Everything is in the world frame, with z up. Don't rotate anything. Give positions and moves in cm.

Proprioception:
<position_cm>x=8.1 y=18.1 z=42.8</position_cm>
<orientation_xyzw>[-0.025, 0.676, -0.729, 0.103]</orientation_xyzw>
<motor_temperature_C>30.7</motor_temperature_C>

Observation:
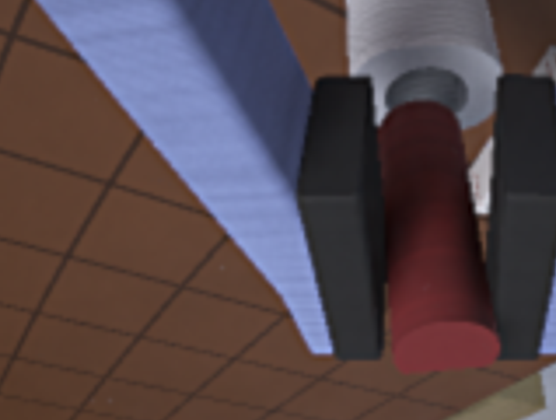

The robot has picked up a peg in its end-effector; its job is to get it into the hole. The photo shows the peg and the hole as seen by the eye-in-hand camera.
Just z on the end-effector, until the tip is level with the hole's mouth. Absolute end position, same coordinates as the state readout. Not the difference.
x=8.1 y=18.1 z=42.0

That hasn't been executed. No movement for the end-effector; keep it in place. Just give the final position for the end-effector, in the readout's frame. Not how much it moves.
x=8.1 y=18.1 z=42.8
